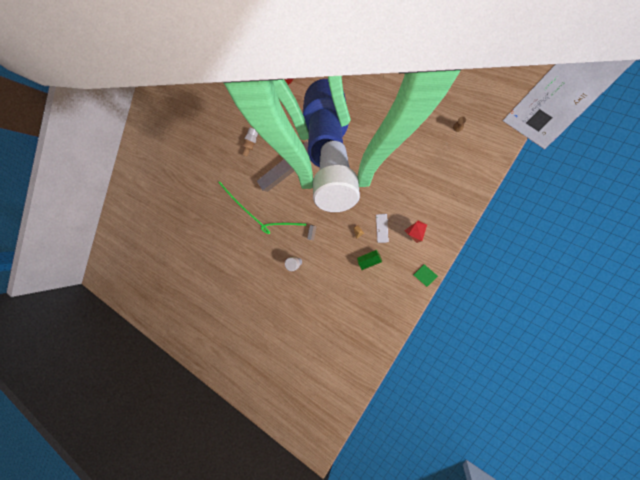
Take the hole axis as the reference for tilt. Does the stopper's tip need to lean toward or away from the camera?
It needs to lean away from the camera.
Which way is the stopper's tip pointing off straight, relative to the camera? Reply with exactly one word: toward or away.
toward
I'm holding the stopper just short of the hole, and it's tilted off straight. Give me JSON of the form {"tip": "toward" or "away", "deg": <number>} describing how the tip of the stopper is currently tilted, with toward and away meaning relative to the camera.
{"tip": "toward", "deg": 11}
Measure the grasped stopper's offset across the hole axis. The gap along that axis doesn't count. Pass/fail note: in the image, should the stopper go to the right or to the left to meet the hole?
To the left
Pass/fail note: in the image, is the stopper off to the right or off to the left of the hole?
Off to the right
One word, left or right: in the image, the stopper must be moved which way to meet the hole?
left
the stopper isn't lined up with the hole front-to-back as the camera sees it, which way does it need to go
back, away from the camera
